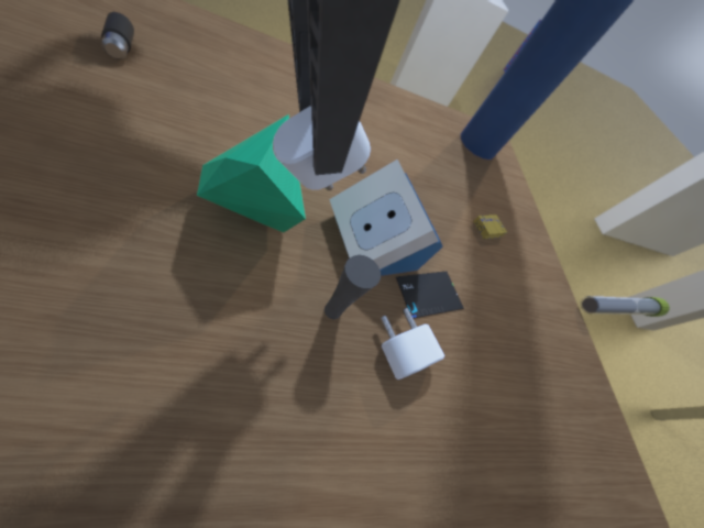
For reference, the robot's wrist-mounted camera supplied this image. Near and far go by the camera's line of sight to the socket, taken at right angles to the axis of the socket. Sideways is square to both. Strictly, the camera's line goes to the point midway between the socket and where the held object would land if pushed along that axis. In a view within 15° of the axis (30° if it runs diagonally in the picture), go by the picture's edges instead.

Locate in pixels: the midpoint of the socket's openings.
[379, 220]
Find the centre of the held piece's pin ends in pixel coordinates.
[346, 179]
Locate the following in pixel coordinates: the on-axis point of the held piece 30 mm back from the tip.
[320, 142]
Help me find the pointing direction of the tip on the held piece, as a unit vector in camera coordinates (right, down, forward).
[0.34, 0.24, 0.91]
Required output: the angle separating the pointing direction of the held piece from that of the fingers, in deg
31°
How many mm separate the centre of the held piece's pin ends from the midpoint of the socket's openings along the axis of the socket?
59.4 mm
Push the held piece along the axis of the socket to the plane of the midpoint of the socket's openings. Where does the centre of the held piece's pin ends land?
[383, 223]
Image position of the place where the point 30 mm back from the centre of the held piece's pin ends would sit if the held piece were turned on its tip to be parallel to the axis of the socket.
[315, 142]
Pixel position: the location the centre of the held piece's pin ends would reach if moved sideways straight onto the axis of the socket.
[340, 176]
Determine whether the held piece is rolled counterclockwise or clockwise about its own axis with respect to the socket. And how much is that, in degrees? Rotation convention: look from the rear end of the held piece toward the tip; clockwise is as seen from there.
clockwise, 1°
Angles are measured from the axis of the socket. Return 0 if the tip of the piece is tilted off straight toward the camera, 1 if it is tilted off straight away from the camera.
1
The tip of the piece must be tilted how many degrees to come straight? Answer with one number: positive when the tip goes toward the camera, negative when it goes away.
+4°
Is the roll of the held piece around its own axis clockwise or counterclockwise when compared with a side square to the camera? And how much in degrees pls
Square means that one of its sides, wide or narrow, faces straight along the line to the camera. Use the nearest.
clockwise, 12°
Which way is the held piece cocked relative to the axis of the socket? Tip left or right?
left
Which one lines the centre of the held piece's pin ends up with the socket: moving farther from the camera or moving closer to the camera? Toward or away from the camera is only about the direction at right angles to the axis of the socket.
farther
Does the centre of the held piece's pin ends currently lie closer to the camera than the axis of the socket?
yes
